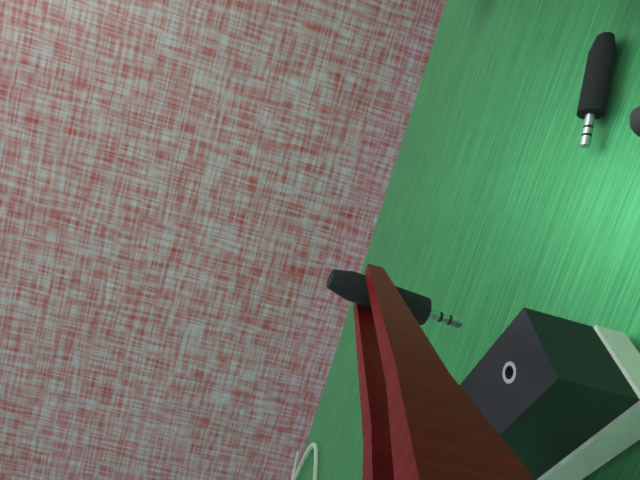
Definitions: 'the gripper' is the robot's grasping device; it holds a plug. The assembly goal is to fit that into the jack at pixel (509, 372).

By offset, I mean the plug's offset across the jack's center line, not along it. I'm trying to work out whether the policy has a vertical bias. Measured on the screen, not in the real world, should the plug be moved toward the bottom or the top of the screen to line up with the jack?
Bottom

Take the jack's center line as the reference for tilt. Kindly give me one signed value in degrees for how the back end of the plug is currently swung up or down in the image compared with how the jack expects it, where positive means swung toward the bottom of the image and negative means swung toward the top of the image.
-3.6°

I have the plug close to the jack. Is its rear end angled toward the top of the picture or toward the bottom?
Top

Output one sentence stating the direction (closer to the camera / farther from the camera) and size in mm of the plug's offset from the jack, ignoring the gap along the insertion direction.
The plug is 19.1 mm farther from the camera.

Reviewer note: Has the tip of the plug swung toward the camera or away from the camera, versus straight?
The tip has swung 3.9° away from the camera.

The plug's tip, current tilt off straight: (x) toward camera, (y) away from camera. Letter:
y
